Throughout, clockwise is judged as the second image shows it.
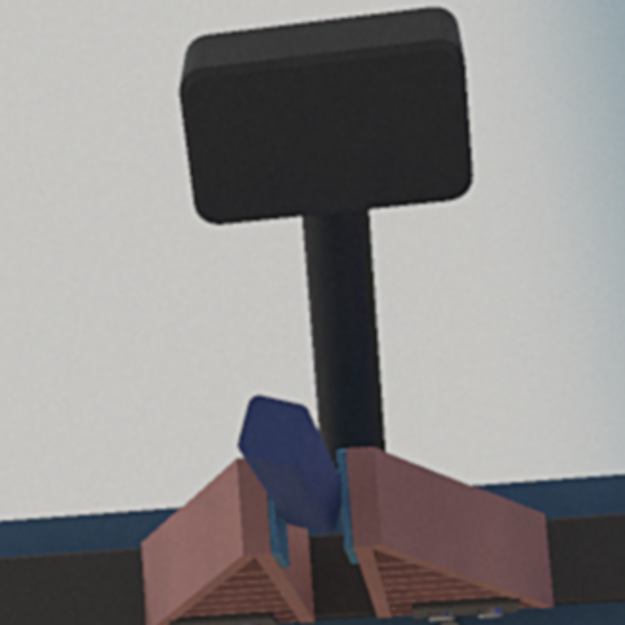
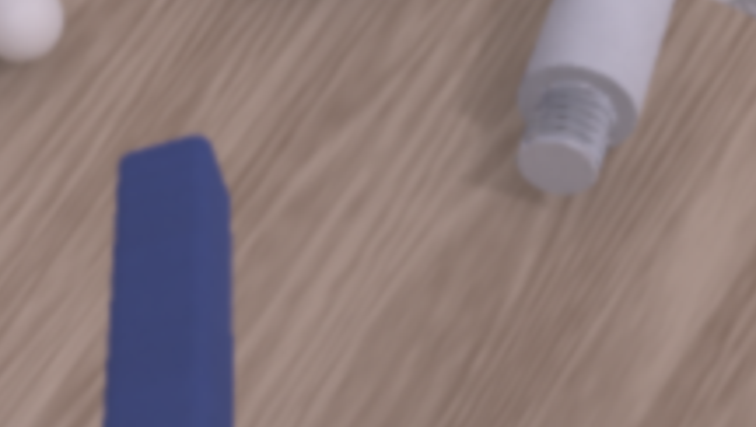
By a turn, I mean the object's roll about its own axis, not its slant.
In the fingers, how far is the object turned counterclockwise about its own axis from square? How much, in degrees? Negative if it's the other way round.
18
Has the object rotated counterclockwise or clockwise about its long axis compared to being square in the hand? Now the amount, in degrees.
counterclockwise, 18°
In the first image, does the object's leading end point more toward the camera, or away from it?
toward
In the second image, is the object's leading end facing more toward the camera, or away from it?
away
